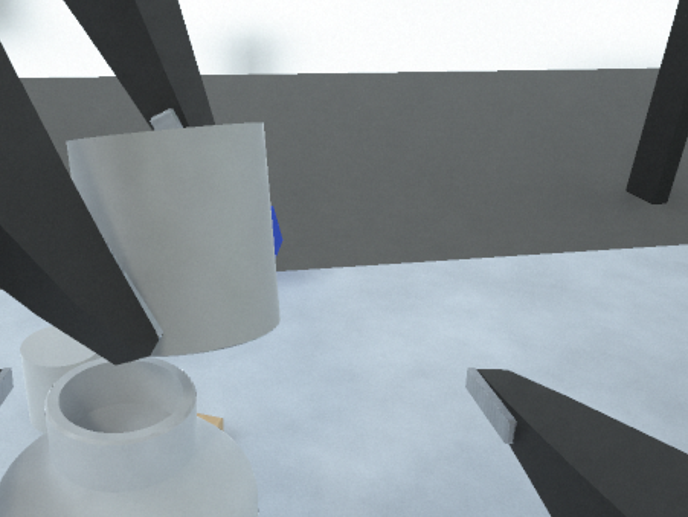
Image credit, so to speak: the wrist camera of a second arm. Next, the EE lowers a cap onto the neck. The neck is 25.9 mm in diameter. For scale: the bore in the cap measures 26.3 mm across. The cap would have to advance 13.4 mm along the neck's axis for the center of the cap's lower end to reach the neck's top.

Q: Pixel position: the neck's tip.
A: (121, 393)
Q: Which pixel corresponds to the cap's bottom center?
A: (188, 328)
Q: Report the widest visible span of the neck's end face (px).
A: 146 px
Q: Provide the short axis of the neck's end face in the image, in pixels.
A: 84 px
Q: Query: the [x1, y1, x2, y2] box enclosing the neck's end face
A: [47, 355, 193, 440]
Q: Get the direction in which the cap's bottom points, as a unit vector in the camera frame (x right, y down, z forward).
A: [0.09, 0.98, 0.20]
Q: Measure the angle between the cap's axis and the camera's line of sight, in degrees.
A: 75°
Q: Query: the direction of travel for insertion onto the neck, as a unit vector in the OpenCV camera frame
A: [-0.02, 0.89, 0.45]
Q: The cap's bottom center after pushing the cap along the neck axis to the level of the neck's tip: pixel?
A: (189, 395)
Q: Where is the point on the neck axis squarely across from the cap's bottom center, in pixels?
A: (116, 326)
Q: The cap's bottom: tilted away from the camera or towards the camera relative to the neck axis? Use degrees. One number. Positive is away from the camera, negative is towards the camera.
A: -16
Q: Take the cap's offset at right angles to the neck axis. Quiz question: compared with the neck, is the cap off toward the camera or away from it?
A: Toward it
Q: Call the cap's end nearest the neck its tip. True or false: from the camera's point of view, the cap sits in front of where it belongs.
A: True
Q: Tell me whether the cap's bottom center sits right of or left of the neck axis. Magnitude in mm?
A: Right, 11.6 mm
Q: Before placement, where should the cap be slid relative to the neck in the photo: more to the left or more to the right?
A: It should be slid more to the left.
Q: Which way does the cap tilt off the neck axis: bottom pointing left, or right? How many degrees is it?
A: Right, 4°
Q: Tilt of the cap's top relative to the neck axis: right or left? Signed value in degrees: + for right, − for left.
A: -4
